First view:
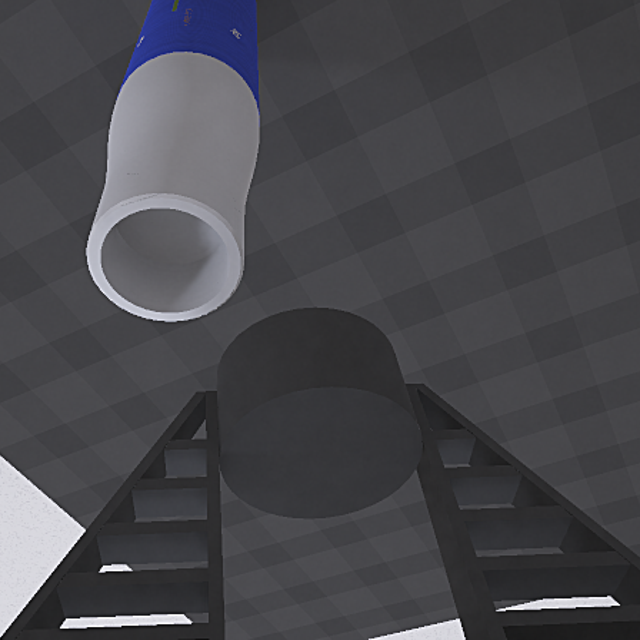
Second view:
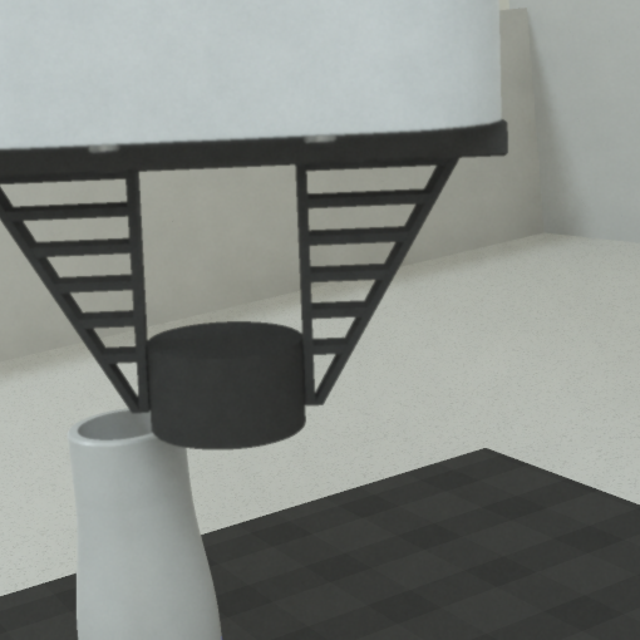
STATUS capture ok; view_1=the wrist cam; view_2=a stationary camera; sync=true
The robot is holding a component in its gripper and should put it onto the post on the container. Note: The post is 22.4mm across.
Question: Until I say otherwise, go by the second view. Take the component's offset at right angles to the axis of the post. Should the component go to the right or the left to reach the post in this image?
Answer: The left
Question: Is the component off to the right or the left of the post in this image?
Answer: The right
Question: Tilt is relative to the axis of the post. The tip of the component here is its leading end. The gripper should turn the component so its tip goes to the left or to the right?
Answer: So the tip goes to the right.
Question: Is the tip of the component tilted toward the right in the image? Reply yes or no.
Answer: no
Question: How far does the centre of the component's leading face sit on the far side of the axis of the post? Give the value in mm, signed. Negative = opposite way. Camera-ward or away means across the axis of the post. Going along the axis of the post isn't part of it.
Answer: -20.3
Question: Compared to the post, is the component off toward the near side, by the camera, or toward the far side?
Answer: Toward the near side, 20.3 mm.
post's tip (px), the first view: [165, 263]
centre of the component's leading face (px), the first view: [306, 375]
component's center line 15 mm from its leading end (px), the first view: [319, 454]
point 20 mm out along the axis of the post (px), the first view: [149, 362]
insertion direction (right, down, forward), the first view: [0.03, -0.61, 0.79]
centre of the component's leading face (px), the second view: [228, 425]
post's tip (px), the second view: [125, 424]
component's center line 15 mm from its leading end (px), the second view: [224, 342]
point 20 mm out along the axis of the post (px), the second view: [112, 323]
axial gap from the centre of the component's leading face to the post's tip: 3.6 mm
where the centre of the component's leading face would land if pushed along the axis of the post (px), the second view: [230, 444]
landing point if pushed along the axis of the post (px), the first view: [304, 359]
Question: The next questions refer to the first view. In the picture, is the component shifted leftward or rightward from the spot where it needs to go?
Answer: It's shifted rightward.
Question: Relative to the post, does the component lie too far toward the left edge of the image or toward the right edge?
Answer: It lies too far toward the right edge.
